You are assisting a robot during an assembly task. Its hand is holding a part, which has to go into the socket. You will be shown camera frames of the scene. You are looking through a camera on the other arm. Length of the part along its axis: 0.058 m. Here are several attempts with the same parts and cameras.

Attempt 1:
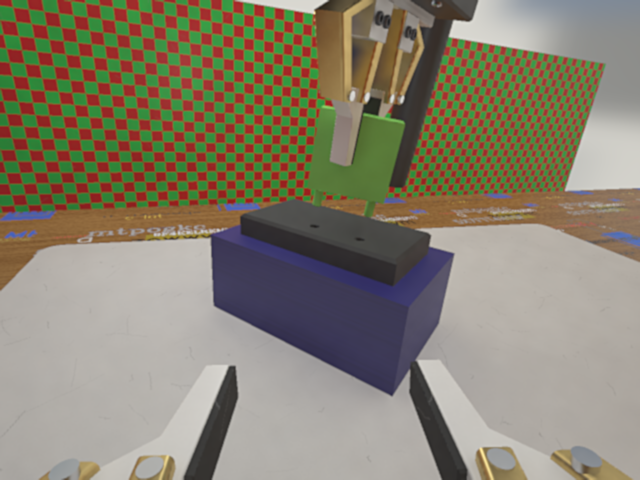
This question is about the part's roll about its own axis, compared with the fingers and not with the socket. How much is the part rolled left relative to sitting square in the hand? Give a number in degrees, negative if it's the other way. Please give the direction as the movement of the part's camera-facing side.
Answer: -27
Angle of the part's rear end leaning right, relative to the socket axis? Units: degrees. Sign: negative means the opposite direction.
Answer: +6
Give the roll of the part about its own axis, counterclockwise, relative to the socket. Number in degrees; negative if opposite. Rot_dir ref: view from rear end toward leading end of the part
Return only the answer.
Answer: +27
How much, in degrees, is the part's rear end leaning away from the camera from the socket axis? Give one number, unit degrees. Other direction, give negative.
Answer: -4
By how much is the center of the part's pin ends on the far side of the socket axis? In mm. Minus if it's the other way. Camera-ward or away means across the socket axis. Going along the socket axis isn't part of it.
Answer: +8.0
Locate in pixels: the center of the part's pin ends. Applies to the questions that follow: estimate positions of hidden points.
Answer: (342, 210)
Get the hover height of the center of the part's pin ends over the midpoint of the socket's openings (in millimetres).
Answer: 11.6 mm

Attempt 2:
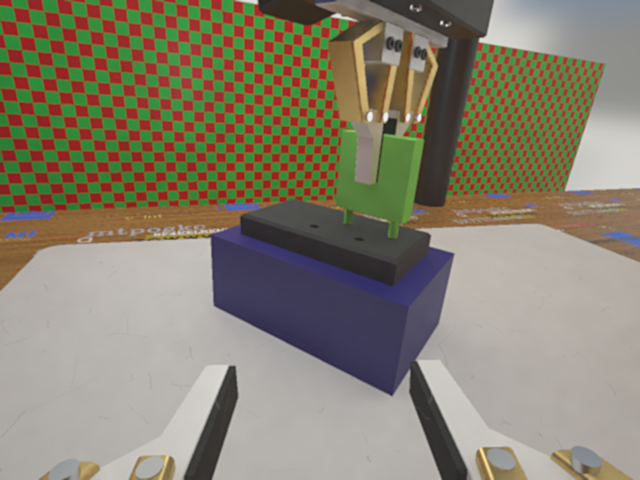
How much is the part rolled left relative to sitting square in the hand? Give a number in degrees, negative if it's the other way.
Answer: -1
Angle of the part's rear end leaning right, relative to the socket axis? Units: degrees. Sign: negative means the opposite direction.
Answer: 0
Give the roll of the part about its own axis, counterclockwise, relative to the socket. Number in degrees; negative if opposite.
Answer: -5
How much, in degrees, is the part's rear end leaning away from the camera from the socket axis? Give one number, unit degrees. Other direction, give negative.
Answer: 0
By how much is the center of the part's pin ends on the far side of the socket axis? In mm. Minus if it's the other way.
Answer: +6.7
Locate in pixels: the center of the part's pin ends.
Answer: (369, 230)
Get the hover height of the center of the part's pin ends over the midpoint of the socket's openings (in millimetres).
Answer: 1.1 mm

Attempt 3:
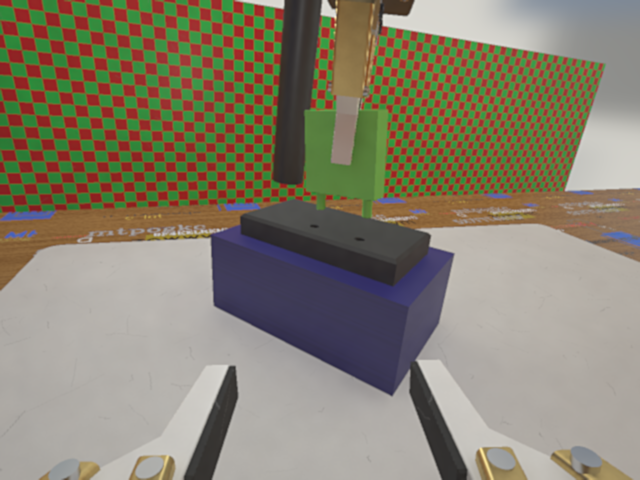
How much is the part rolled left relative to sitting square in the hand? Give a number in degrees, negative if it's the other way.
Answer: +28
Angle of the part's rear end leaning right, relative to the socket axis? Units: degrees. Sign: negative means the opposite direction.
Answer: -4
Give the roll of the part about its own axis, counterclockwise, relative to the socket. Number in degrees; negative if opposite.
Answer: -3
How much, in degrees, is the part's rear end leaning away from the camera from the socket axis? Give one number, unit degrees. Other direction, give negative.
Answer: +2
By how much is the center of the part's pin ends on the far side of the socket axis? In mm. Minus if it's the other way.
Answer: -1.1
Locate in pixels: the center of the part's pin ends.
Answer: (342, 213)
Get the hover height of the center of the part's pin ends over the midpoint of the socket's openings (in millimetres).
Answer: 12.8 mm

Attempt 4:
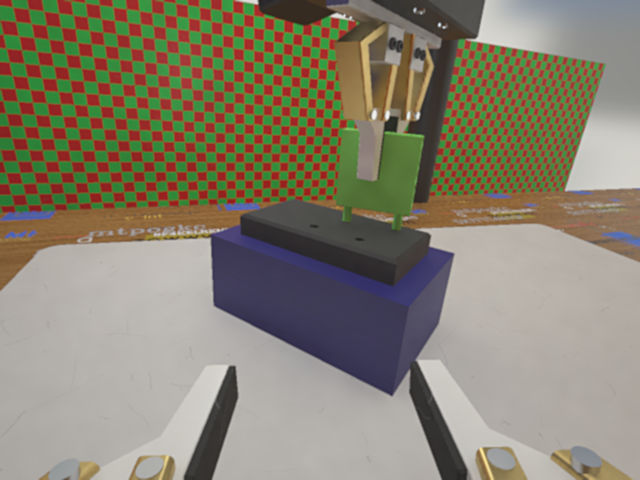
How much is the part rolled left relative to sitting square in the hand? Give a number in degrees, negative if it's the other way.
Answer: -17
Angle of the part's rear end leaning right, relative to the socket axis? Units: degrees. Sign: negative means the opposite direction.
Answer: 0
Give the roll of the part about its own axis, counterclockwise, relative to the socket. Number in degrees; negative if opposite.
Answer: +15
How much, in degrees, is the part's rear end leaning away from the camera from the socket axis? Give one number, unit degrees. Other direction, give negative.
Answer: 0
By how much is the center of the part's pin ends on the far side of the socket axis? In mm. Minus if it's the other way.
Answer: +15.0
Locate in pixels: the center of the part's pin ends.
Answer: (370, 225)
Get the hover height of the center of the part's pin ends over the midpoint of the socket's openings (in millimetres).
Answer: 1.8 mm

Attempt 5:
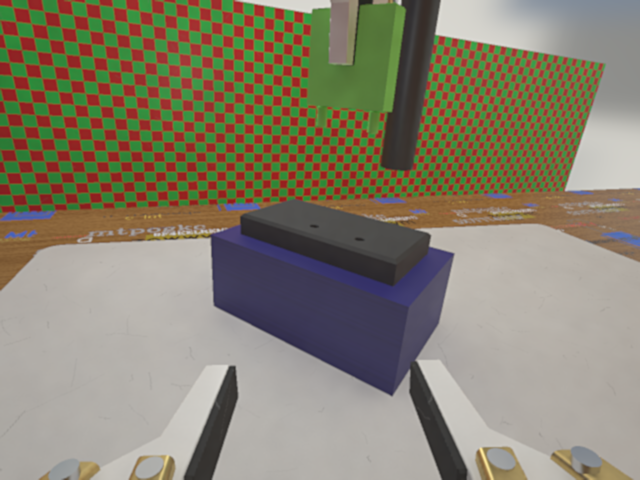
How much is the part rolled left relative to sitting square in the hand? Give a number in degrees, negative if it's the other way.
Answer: 0
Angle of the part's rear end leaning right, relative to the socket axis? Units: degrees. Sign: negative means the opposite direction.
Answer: 0
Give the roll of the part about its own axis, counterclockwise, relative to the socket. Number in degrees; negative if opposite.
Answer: 0
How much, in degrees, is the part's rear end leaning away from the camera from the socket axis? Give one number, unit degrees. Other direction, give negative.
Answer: 0
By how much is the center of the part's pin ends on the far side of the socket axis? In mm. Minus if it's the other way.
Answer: 0.0
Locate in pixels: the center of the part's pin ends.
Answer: (345, 130)
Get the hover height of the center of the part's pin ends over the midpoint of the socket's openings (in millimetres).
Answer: 59.9 mm

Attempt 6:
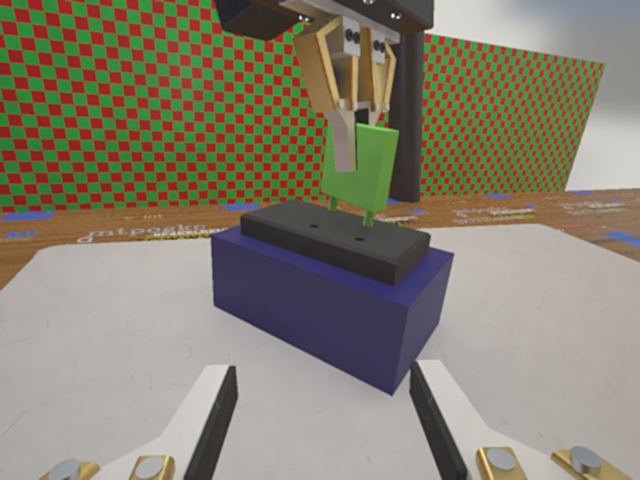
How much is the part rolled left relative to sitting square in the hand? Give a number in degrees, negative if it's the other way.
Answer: +16
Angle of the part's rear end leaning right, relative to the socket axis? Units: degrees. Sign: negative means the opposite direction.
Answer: +2
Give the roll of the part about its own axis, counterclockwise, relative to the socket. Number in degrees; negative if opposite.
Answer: -16
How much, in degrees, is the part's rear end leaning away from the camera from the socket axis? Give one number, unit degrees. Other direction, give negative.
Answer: -1
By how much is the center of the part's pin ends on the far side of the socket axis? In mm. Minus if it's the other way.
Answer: +16.3
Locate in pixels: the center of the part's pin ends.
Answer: (349, 217)
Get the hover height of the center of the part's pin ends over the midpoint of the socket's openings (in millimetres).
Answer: 4.8 mm
